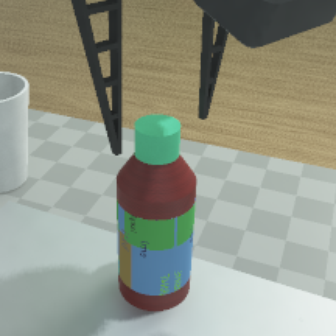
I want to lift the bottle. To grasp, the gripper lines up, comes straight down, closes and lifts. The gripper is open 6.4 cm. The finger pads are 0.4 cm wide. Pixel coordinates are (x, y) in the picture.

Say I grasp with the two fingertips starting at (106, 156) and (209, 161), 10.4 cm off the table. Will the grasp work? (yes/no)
yes
